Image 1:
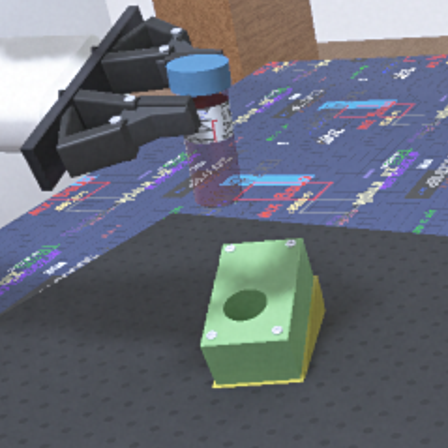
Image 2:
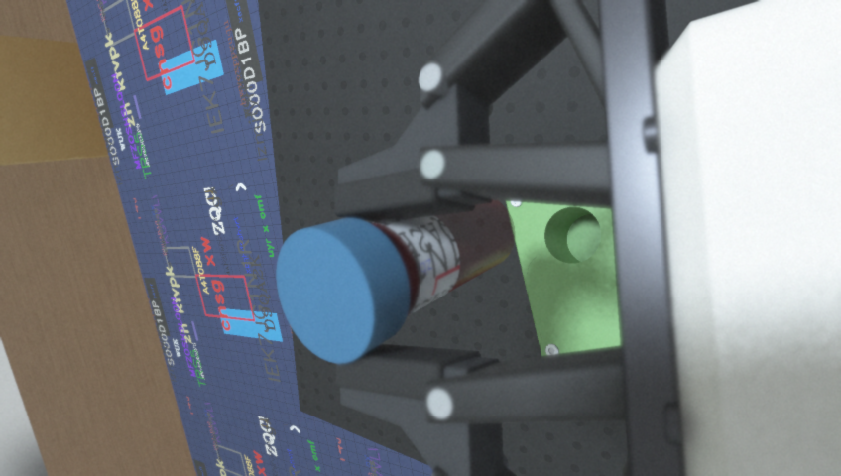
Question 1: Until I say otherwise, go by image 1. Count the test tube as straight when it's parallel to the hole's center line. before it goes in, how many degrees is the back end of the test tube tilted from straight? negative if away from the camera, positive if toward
-13°

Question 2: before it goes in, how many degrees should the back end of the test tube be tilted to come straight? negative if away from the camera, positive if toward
+13°

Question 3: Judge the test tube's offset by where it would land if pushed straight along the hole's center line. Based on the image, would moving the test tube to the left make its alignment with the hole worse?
No

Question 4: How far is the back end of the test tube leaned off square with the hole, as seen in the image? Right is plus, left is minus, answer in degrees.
9°

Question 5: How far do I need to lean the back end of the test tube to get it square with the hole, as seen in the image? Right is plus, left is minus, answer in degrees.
-9°

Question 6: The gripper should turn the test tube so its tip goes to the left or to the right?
So the tip goes to the right.
